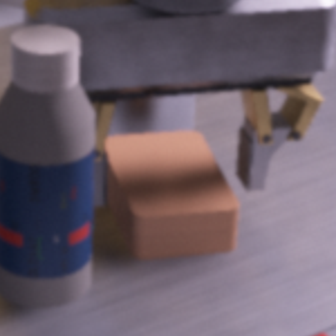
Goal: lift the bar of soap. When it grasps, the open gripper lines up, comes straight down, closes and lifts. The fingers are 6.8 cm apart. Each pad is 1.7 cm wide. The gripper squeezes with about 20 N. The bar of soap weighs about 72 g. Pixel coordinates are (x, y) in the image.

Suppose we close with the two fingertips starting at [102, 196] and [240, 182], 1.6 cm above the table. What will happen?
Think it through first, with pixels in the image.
Way in: clear.
The fingers overlap it by 0.7 cm from their tips.
Width at the pads: 5.0 cm
Once gripped, the pads press on it head-on.
Weight: about 72 g
Center of mass: [167, 192], 0.5 cm horizontally from the middle of where it's gripped
The pads can hold that.
Answer: It's held firmly, and lifts cleanly.
